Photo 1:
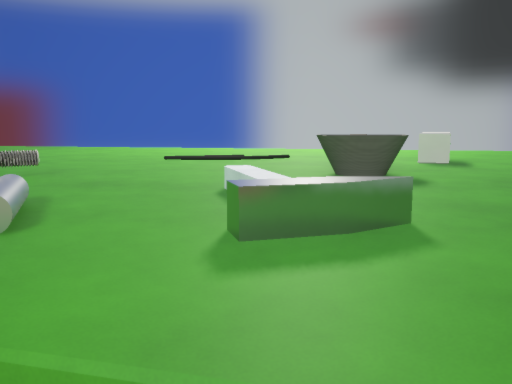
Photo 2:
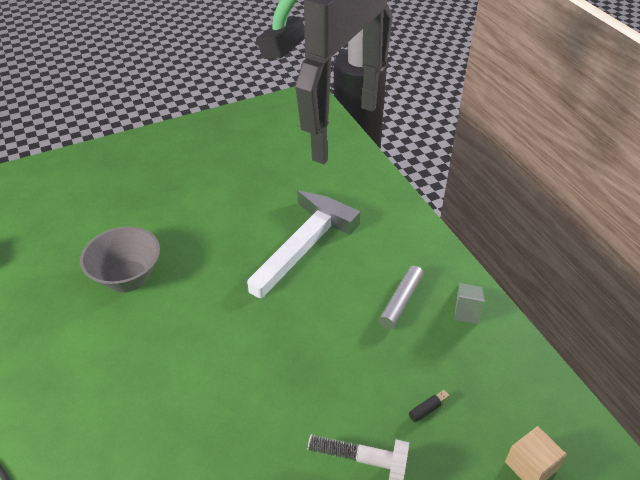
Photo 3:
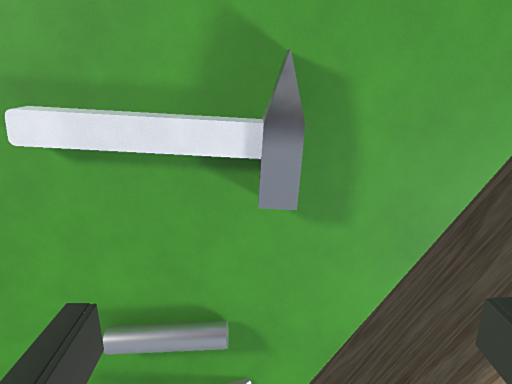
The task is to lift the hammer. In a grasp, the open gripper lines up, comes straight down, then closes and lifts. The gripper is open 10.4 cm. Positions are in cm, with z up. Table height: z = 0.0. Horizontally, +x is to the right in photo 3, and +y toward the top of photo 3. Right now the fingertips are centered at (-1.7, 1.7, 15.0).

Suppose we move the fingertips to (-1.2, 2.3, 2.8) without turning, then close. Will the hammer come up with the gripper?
No

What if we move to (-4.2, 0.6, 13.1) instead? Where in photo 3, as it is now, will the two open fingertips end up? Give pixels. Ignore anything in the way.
(50, 317) and (366, 313)

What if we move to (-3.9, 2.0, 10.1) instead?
(92, 238) and (356, 235)
